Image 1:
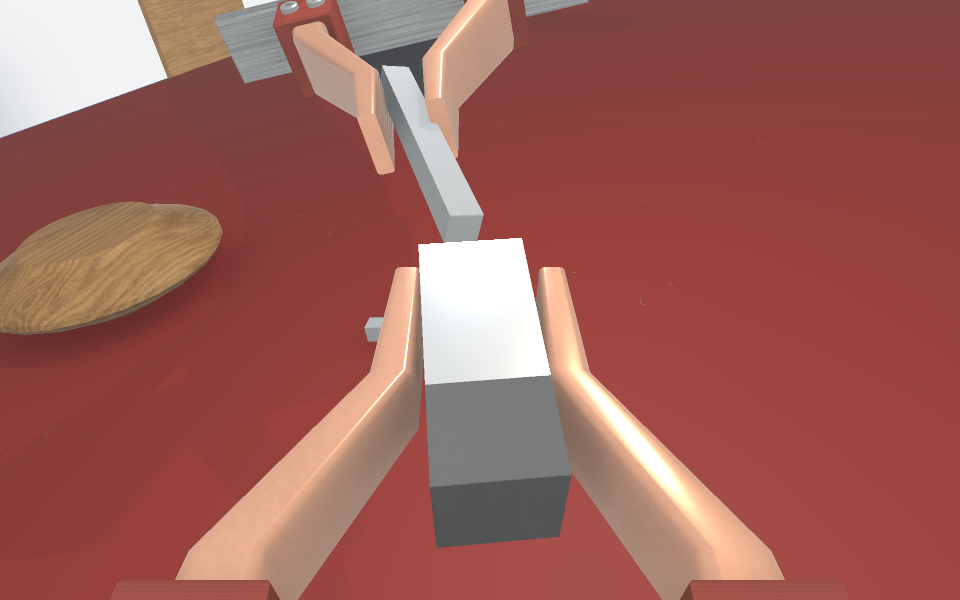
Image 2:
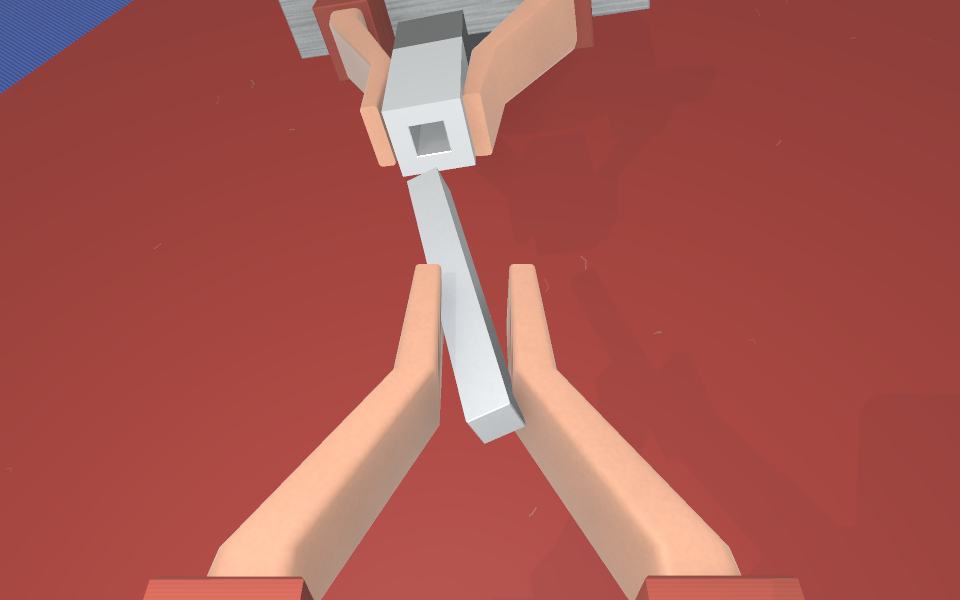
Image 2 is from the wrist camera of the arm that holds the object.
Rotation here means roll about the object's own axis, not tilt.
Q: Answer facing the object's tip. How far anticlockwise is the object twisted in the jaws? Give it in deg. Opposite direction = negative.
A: -23
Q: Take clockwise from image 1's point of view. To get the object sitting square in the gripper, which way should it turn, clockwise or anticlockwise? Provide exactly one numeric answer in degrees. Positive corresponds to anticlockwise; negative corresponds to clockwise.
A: +23
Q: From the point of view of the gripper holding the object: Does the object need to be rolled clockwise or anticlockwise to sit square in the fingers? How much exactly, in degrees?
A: Clockwise, 23 degrees
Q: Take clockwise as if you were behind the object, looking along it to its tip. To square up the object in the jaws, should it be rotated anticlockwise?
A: No
